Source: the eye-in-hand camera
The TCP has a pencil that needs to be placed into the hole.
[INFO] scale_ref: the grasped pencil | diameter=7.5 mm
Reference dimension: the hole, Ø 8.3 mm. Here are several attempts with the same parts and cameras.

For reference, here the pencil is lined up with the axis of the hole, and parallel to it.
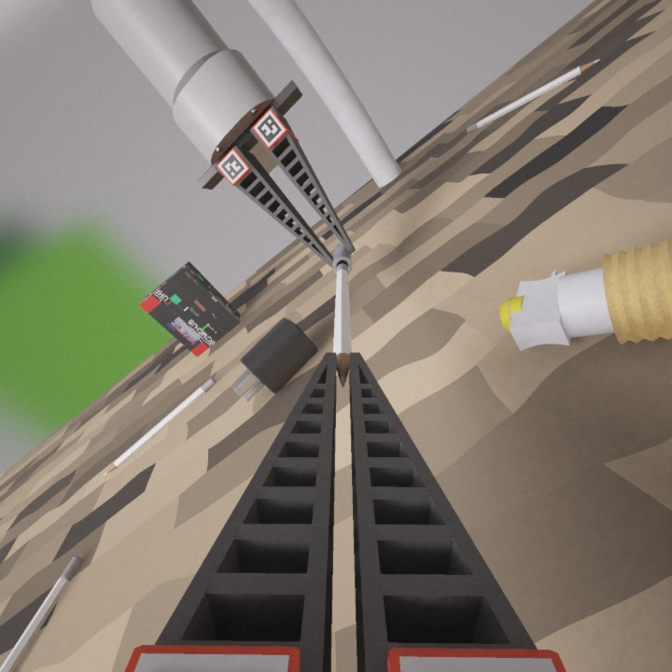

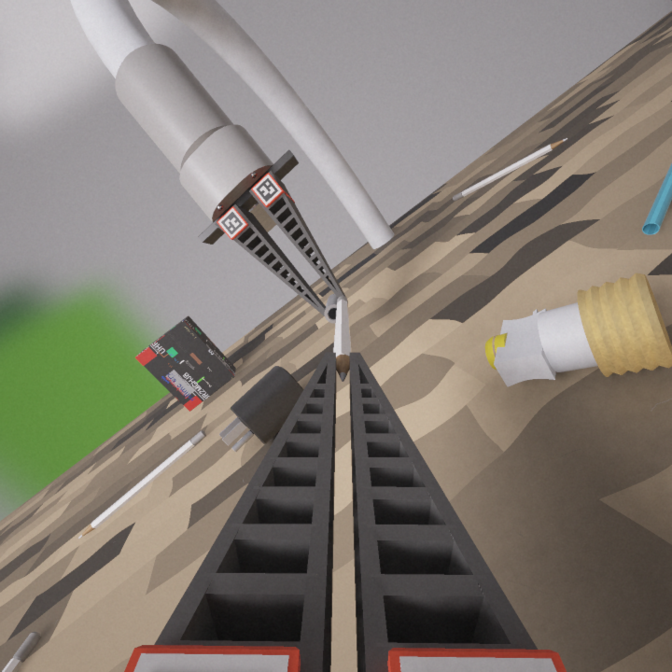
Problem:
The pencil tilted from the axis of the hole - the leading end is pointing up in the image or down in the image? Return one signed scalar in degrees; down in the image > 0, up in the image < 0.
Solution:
0

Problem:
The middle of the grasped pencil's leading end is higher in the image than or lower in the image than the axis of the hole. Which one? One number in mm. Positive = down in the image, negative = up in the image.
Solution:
-9
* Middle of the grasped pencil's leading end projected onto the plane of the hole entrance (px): (342, 300)

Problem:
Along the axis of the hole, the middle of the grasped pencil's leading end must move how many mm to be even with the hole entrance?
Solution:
Unclear when looking along the axis: about 0 to 9 mm. A look from the side would help.

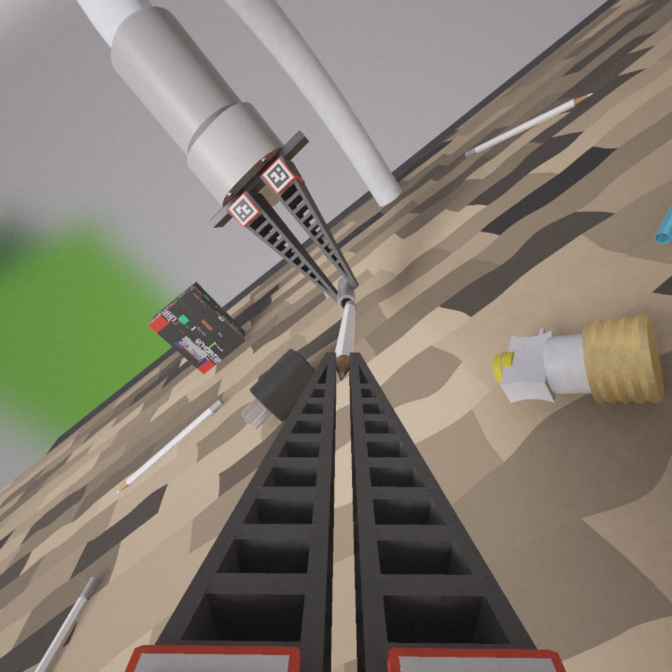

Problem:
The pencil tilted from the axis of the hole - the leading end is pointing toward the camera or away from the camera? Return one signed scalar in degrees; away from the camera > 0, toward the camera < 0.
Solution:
11

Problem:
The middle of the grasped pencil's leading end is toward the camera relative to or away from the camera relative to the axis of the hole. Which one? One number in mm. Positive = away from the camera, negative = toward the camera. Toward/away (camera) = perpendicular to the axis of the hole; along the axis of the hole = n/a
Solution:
-3
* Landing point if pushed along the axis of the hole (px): (350, 299)
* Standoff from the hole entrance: 12 mm

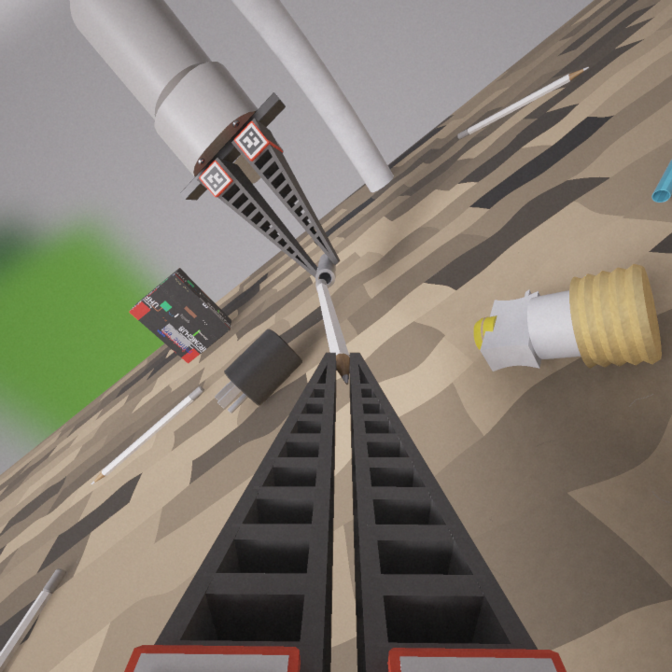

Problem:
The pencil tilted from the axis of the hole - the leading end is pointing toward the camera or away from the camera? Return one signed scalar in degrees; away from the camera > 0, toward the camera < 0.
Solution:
5

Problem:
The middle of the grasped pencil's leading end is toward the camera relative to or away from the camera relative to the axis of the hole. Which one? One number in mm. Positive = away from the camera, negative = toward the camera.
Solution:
3
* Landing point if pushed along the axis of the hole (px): (321, 282)
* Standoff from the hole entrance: 3 mm

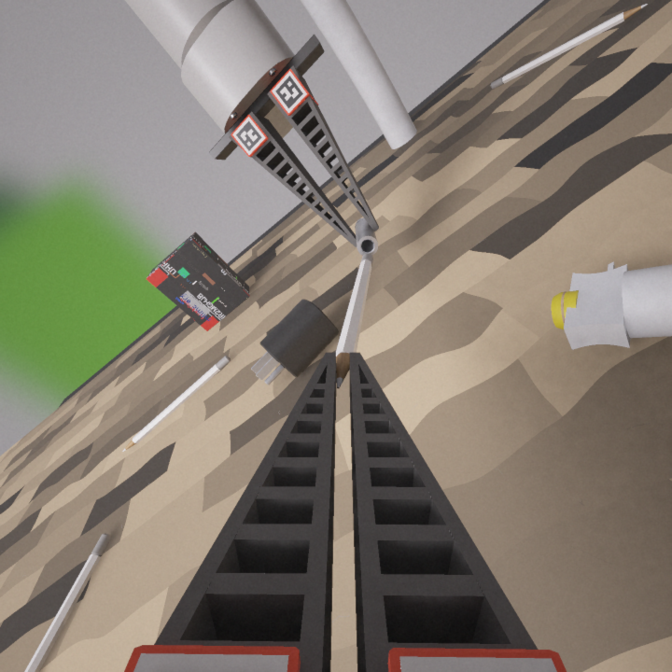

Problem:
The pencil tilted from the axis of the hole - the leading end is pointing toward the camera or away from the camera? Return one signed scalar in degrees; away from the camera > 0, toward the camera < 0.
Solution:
4

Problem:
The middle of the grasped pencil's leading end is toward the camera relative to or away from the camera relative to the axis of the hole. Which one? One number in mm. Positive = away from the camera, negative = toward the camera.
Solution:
8
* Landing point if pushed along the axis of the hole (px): (367, 258)
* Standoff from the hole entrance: 1 mm

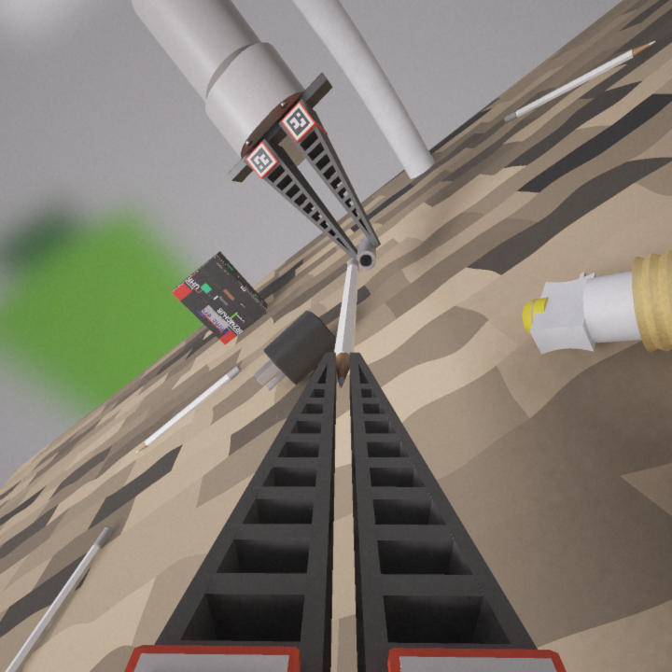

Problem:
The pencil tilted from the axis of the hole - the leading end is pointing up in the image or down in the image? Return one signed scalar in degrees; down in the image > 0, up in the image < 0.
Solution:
0

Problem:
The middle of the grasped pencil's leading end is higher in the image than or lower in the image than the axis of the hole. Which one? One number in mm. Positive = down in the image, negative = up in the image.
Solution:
0
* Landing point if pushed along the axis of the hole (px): (354, 260)

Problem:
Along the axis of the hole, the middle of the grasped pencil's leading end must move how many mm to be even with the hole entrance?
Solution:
Unclear when looking along the axis: about 0 to 16 mm. A look from the side would help.

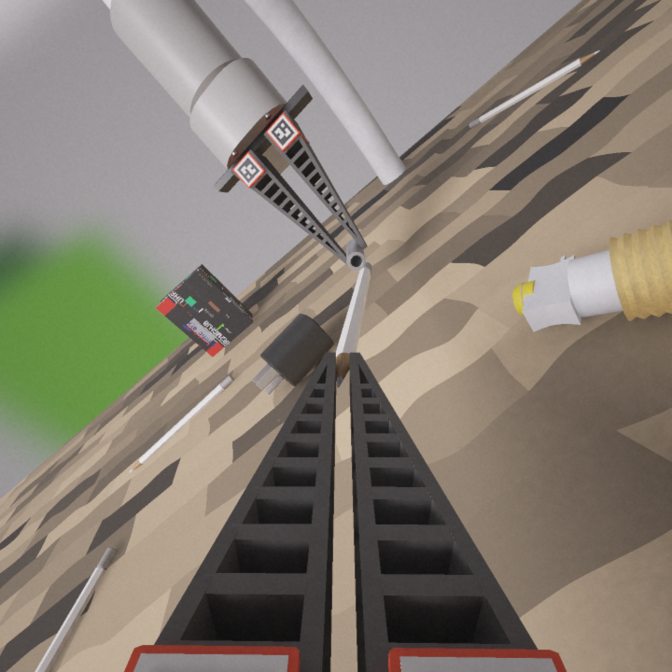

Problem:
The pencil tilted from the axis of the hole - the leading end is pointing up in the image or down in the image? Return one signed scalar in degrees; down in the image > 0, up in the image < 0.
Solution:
-1

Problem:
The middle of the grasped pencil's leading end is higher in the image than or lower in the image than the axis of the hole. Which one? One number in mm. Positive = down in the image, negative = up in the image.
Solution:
-1
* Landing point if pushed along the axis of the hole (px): (365, 260)

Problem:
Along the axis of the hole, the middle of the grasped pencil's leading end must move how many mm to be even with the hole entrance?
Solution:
Unclear when looking along the axis: about 0 to 27 mm. A look from the side would help.
